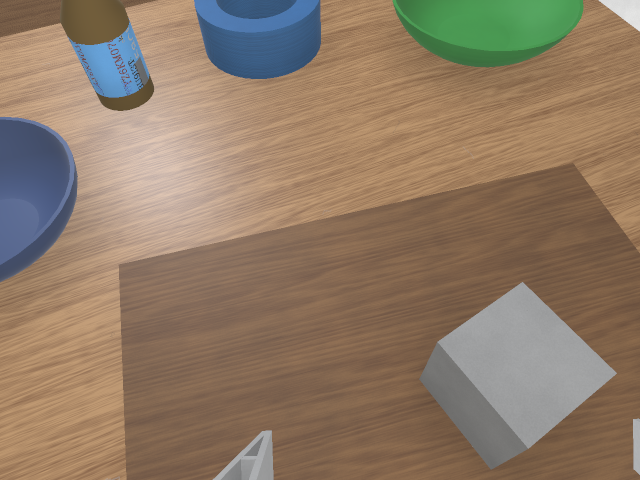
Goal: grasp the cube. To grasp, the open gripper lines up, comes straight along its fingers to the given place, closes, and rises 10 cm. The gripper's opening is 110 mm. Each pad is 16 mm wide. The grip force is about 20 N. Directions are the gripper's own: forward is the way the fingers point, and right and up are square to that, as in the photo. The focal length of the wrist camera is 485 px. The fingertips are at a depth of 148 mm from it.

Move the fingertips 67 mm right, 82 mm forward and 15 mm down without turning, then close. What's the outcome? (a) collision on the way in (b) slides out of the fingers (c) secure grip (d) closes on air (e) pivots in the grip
b
